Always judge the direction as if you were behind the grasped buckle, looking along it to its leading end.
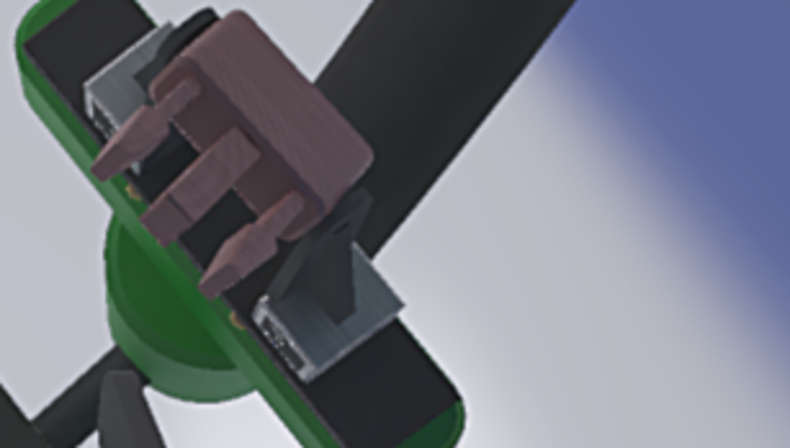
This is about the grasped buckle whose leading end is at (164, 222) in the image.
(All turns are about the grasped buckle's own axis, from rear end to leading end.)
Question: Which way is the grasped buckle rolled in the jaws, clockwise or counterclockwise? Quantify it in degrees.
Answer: counterclockwise, 5 deg
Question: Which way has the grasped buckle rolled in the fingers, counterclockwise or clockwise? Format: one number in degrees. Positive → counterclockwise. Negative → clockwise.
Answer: 5
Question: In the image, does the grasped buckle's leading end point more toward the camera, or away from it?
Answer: toward
